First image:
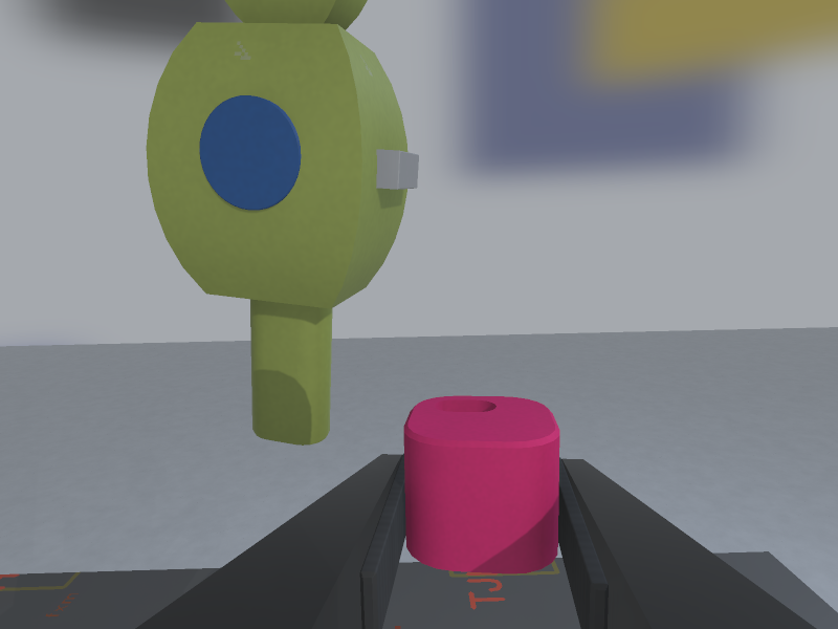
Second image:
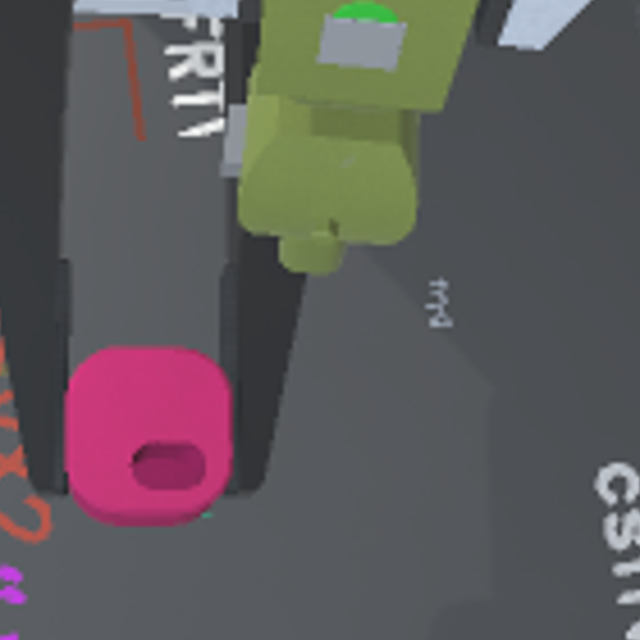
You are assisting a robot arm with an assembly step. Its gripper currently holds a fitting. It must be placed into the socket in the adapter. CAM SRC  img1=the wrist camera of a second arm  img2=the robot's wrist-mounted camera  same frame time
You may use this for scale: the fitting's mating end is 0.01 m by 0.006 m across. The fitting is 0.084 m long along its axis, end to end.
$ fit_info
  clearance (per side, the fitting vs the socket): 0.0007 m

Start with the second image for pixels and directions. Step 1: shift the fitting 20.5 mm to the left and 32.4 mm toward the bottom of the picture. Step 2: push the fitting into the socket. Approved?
No. Tilt the fitting's rear end 6° to the right and 7° toward the bottom of the picture, pivoting on its leading end. Roll it 6° anticlockwise, as seen from its rear end. Then make that move, and guide it straight in.
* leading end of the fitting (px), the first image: (291, 431)
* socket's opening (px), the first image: (465, 405)
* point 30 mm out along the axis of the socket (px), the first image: (463, 241)
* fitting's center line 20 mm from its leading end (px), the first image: (291, 278)
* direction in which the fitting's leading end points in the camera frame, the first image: [-0.06, 0.96, 0.26]
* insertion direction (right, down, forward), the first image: [0.02, 0.99, 0.12]
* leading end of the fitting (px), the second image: (310, 256)
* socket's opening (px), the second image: (168, 465)
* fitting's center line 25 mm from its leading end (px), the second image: (325, 179)
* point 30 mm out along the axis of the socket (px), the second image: (184, 432)
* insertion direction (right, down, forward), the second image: [-0.18, 0.19, 0.96]
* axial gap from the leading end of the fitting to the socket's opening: 5.9 mm
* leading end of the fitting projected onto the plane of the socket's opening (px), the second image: (304, 267)
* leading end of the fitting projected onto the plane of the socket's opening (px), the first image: (293, 475)

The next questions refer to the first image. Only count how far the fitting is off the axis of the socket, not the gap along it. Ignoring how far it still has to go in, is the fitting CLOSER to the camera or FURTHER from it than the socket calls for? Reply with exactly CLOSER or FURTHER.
CLOSER

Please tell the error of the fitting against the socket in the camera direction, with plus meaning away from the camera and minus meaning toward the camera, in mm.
-27.9 mm
